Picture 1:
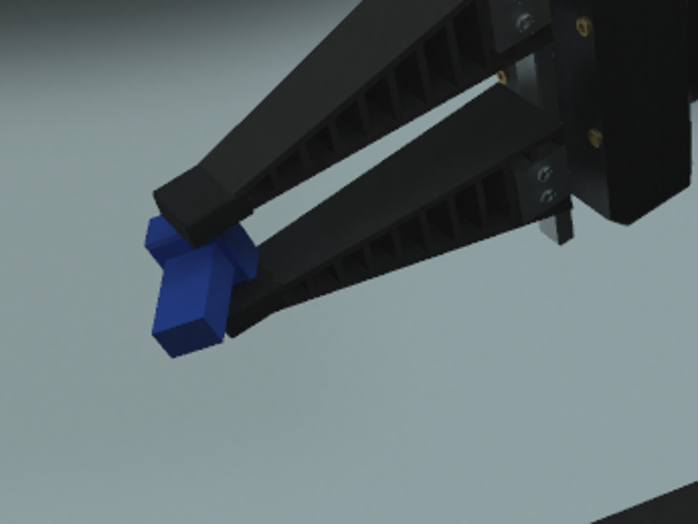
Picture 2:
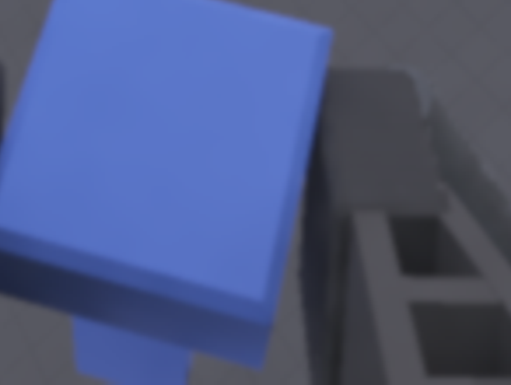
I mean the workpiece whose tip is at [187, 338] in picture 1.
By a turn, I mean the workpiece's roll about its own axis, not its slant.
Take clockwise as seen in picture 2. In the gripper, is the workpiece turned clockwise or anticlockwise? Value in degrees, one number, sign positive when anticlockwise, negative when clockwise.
-13.4

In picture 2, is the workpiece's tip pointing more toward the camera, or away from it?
away

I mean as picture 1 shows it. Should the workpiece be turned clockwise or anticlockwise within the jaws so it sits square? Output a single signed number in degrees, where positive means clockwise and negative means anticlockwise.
13.4

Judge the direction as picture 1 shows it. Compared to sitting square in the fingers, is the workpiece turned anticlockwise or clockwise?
anticlockwise

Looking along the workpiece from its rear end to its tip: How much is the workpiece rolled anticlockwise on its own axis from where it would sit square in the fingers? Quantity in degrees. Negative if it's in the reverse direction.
-13.4
